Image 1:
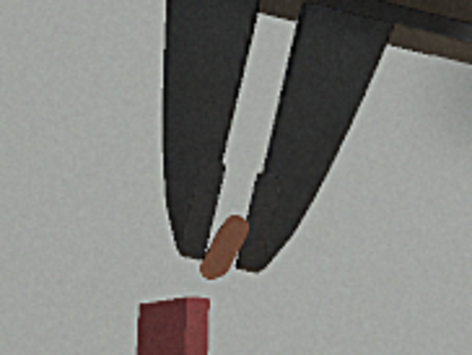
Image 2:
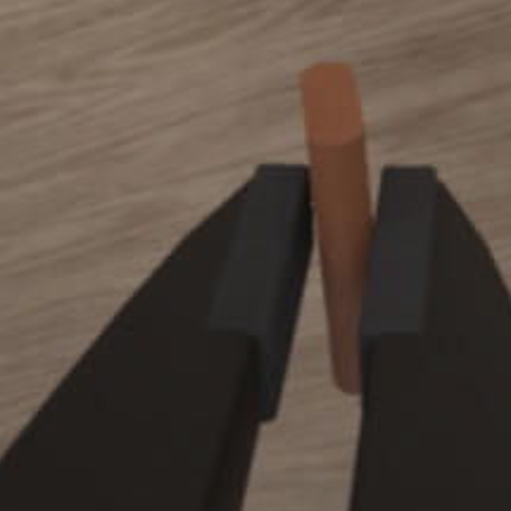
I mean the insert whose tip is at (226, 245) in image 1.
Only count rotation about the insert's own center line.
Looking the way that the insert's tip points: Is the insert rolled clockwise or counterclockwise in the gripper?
counterclockwise
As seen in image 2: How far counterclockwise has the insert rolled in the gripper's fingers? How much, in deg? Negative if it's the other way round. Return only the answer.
13
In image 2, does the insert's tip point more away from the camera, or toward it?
away
